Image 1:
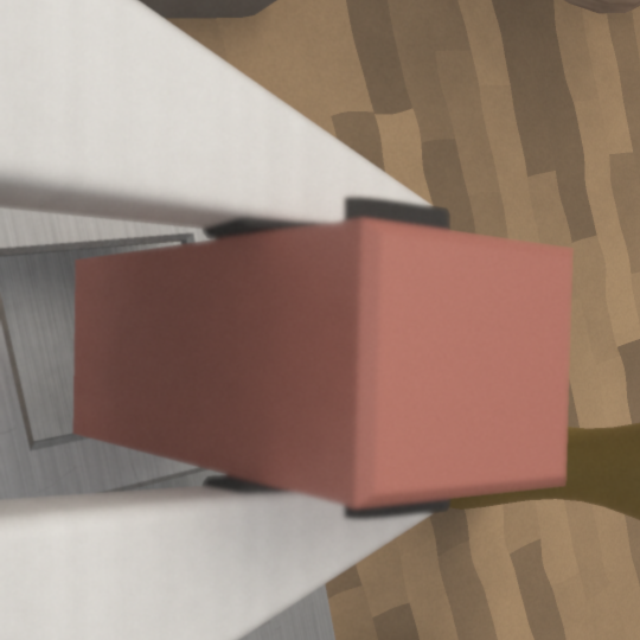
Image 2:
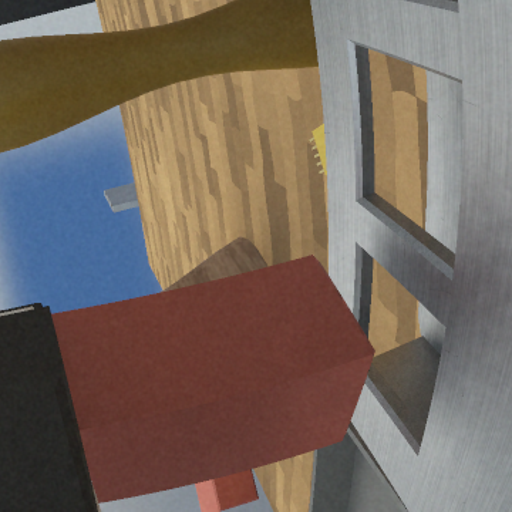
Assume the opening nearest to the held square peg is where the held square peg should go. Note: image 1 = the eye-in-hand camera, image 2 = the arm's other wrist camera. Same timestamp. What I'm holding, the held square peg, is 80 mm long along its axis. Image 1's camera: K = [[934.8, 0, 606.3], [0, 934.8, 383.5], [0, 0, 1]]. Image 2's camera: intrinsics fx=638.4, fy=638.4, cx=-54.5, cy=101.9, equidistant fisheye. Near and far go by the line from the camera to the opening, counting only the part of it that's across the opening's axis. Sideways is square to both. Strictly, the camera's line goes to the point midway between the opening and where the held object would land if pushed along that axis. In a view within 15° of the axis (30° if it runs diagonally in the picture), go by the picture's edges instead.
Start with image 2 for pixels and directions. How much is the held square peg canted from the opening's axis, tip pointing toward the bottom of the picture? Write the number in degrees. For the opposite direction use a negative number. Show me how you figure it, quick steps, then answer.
Tip at [335, 347]
30 mm back along its center line: [179, 390]
If it were straight, that would be at [180, 398]
The difference has a component of 8.1 px toward the top of the picture
At about 5.59 px/mm, that's 8.1 / 5.59 = 1.4 mm
Its tail end leans asin(1.4 / 30) = 3° that way, so its tip points toward the bottom of the picture
Final answer: +3
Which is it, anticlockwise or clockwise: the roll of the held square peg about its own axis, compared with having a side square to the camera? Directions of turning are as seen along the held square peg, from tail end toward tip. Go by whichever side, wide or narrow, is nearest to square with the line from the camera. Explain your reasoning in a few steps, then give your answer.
Across its tip, its midline runs from [312, 305] to [360, 393]
Square to the camera, that would run from [321, 288] to [348, 406]
So it's rolled about 36° anticlockwise
Final answer: Anticlockwise
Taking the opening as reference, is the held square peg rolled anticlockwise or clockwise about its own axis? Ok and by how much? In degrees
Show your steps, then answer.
Across its tip, its midline runs from [312, 305] to [360, 393]
Matched to the opening, that would run from [311, 314] to [363, 385]
So it's rolled about 11° clockwise
Final answer: Clockwise, 11°
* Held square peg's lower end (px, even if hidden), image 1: [161, 349]
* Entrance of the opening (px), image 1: [116, 335]
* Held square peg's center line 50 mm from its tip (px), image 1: [324, 357]
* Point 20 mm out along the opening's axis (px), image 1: [160, 330]
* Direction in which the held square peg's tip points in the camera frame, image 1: [-0.71, -0.05, 0.70]
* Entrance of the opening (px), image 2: [390, 348]
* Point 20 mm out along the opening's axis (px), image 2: [295, 385]
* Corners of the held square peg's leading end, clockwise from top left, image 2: [320, 262], [375, 351], [347, 430], [304, 344]
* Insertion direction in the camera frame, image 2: [0.96, -0.24, -0.11]
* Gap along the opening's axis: 10.7 mm
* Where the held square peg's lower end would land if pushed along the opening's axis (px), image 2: [384, 328]
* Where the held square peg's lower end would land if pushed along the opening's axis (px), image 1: [138, 350]
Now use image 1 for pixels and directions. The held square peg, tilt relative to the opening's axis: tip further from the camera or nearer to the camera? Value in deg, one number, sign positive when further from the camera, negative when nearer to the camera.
-1
